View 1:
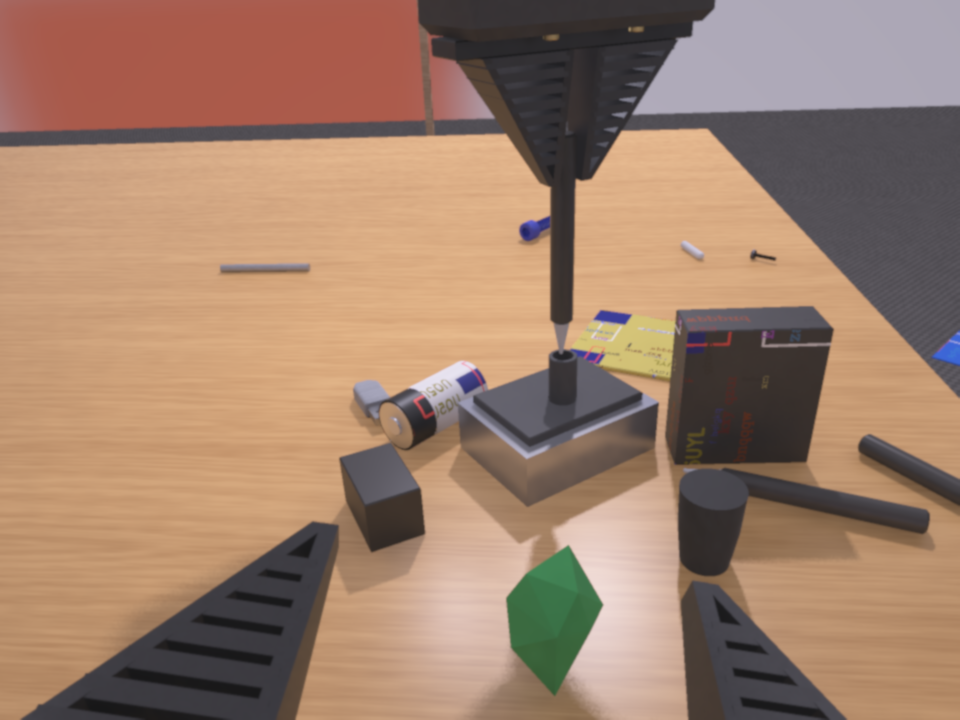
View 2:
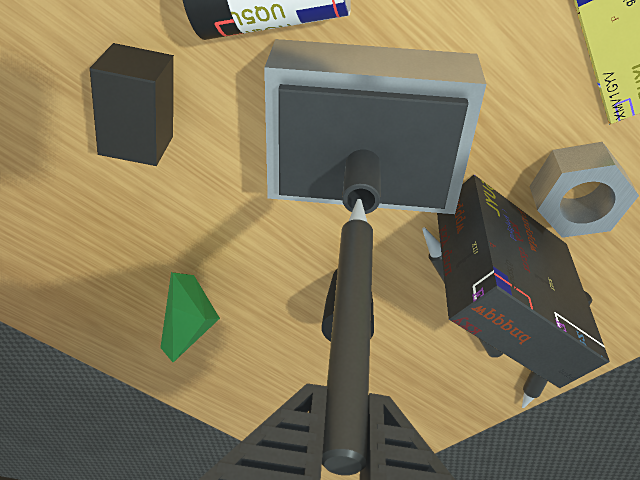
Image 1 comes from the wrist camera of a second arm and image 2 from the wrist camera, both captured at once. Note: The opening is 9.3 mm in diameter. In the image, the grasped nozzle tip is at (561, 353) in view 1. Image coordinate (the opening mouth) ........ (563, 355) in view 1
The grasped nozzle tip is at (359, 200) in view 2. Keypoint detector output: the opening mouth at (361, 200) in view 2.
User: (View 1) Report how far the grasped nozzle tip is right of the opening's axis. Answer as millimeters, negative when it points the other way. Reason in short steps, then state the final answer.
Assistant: Tip at (561, 353), opening at (563, 355)
Gap along the axis ≈ 1.1 mm
Pushed straight in, it lands at (561, 355)
Its miss has a component of 2.0 px left
Scale that way ≈ 2.33 px/mm
Offset = 2.0 / 2.33 = 0.9 mm
Answer: -0.9
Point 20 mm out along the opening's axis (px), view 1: (563, 313)
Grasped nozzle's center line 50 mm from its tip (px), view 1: (562, 242)
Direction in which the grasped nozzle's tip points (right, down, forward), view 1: [0.04, 0.88, 0.47]
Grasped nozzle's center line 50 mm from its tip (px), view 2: (352, 313)
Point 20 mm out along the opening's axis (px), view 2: (358, 239)
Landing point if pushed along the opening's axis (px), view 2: (359, 198)
